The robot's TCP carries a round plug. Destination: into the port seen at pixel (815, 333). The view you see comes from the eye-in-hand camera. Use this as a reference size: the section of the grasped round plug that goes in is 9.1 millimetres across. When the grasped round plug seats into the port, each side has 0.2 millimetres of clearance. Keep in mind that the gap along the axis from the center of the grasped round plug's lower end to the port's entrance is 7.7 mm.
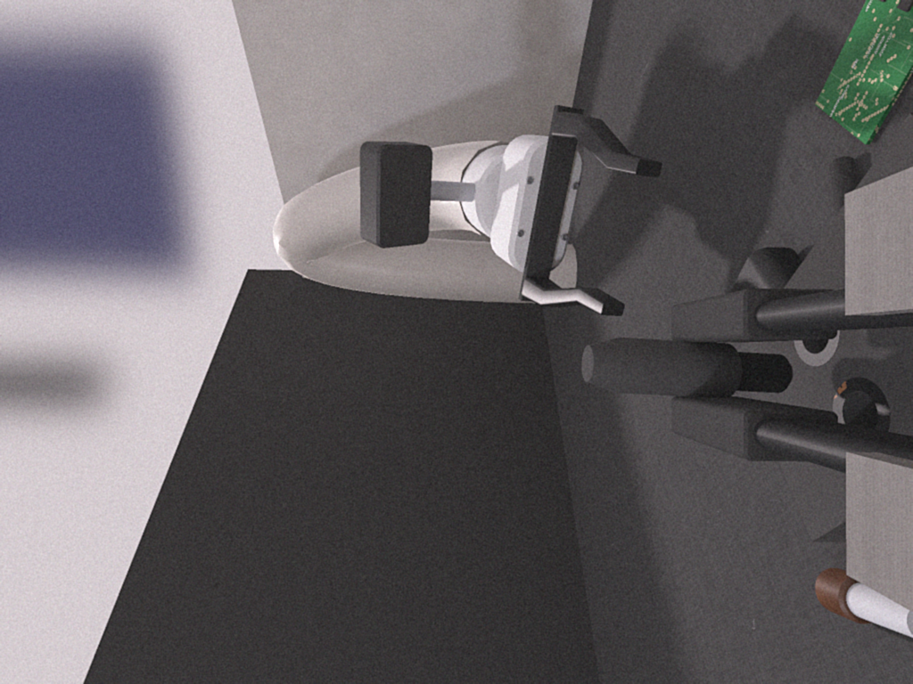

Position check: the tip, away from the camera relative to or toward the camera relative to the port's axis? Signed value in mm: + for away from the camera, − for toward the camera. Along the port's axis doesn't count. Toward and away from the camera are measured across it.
-1
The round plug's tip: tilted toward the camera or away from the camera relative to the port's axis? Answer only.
away
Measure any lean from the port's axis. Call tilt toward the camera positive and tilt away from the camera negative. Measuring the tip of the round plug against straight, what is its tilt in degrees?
-3°
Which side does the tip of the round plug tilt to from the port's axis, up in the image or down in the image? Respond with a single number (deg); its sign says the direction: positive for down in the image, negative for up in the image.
2
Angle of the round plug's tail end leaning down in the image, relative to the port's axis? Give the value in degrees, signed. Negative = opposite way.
-2
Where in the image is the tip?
x=783, y=373
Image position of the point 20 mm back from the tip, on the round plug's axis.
x=699, y=369
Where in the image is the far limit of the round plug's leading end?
x=774, y=373
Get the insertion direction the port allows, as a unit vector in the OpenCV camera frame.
[1.00, 0.02, 0.00]
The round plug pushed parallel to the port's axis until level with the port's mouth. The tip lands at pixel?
x=816, y=374
